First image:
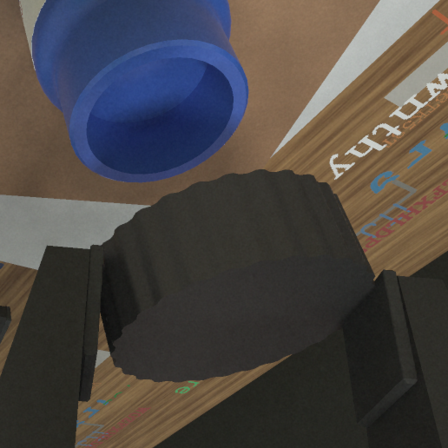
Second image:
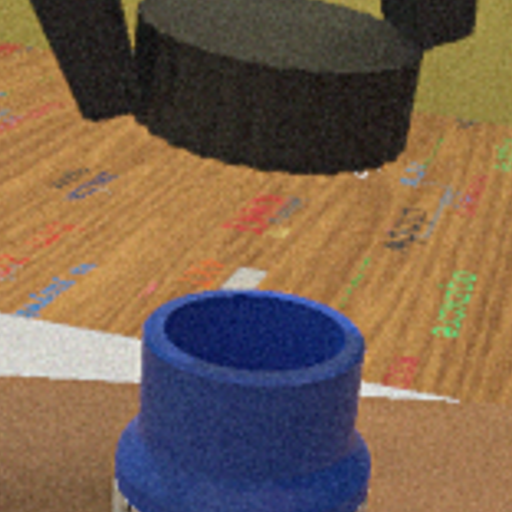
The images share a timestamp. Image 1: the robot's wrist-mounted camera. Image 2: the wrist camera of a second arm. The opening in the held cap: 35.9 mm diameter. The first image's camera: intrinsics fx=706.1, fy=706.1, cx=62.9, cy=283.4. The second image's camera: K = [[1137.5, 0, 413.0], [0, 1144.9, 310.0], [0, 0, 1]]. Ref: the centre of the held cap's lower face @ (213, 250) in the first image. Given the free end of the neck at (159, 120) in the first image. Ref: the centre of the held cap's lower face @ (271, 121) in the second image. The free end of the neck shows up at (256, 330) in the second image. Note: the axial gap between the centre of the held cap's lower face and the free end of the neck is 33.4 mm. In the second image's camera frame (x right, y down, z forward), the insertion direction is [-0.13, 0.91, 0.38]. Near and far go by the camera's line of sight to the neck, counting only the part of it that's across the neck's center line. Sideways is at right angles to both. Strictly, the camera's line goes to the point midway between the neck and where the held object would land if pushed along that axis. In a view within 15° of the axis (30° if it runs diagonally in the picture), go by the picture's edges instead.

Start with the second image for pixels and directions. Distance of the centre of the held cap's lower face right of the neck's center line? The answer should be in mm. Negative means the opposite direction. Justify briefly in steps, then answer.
Leading end at (271, 121), neck at (256, 330)
Gap along the axis ≈ 33.4 mm
Pushed straight on, it lands at (254, 326)
Its miss has a component of 1.9 px left
Scale that way ≈ 6.3 px/mm
Offset = 1.9 / 6.3 = 0.3 mm
Answer: -0.3
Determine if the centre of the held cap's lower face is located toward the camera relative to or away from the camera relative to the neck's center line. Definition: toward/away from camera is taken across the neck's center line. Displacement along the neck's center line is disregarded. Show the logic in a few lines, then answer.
The second image: leading end at (271, 121), neck at (256, 330)
The first image: leading end at (213, 250), neck at (159, 120)
Let g be the gap along the axis, d the offset away from the second image's camera, and s the offset to the right in the second image
s ≈ -0.3 mm
In the second image it looks 31.1 mm out along the axis: 0.91 g + 0.41 d = 31.1
In the first image it looks 22.8 mm out along the axis: 0.71 g - 0.54 d + 0.45 s = 22.8
Solving: g = 33.5 mm, d = 1.5 mm
Answer: away
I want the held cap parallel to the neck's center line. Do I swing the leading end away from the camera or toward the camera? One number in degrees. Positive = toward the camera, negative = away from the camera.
5
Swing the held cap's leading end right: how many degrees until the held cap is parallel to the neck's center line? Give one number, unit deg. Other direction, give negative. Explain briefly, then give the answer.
Leading end at (271, 121)
10 mm back along its center line: (279, 56)
If it were straight, that would be at (276, 54)
The difference has a component of 2.9 px right
At about 6.93 px/mm, that's 2.9 / 6.93 = 0.4 mm
Its rear end leans asin(0.4 / 10) = 2° that way, so its leading end points left
Answer: 2
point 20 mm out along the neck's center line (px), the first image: (188, 197)
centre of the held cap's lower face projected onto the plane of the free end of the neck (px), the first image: (162, 114)
